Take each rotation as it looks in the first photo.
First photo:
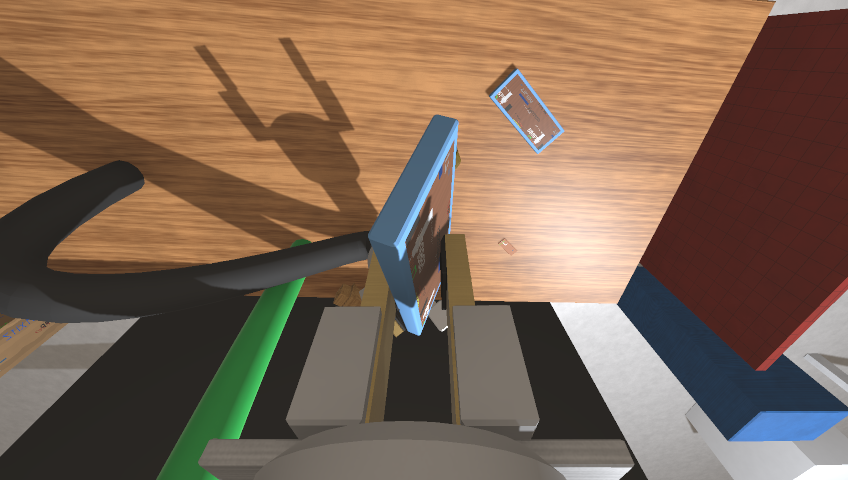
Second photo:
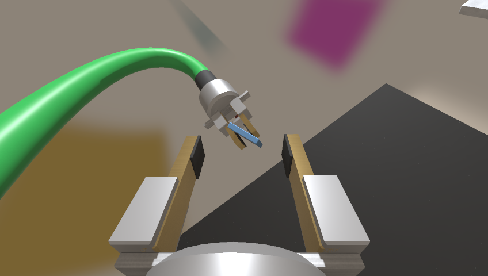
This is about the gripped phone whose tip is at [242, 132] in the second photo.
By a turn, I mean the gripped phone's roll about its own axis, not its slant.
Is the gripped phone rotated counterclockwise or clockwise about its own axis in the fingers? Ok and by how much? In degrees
clockwise, 22°

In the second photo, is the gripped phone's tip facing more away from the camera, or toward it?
toward
